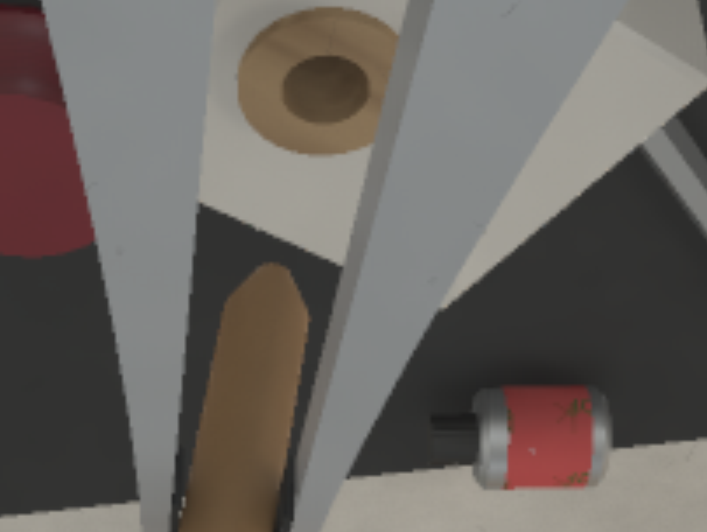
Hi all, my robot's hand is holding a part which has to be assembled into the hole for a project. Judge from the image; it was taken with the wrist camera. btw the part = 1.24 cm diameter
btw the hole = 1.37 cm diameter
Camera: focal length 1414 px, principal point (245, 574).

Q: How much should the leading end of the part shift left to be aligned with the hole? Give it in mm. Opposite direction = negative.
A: -8.3

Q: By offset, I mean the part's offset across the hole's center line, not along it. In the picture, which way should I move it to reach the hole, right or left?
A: right

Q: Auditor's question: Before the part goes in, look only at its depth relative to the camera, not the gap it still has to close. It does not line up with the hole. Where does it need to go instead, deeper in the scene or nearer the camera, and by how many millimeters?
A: Nearer the camera, 5.5 mm

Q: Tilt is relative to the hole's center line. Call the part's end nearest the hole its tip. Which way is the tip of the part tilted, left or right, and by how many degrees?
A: Right, 8.6 degrees

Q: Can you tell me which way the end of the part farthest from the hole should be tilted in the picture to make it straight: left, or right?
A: Right
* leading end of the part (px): (273, 275)
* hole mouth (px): (325, 90)
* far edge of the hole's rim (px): (325, 124)
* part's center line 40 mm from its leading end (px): (230, 506)
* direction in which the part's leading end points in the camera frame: [0.15, -0.87, 0.47]
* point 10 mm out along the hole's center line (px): (326, 138)
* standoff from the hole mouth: 31.4 mm
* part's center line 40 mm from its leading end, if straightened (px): (275, 508)
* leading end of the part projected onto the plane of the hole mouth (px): (272, 119)
